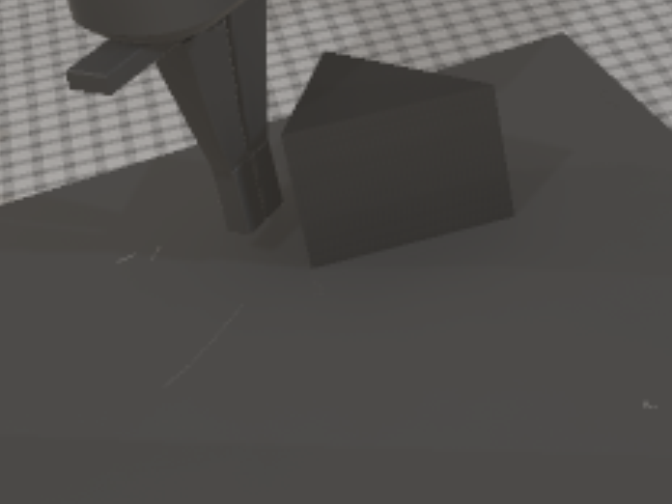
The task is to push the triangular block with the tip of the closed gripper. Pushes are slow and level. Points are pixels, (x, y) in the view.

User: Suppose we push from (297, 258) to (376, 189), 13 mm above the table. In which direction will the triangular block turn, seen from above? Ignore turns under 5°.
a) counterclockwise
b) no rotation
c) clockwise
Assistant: c
